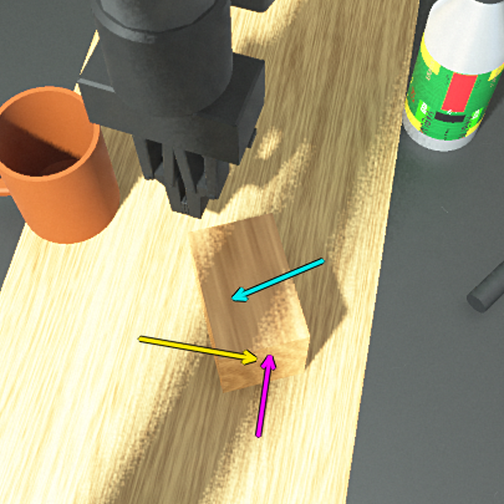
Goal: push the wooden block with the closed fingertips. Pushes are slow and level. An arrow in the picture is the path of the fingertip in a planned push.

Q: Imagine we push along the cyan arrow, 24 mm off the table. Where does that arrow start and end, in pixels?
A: From (322, 261) to (234, 298)

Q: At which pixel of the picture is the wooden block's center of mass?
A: (247, 304)

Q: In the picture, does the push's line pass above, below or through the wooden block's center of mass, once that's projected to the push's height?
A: Above it

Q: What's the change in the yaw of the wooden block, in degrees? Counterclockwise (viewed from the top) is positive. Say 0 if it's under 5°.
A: 52
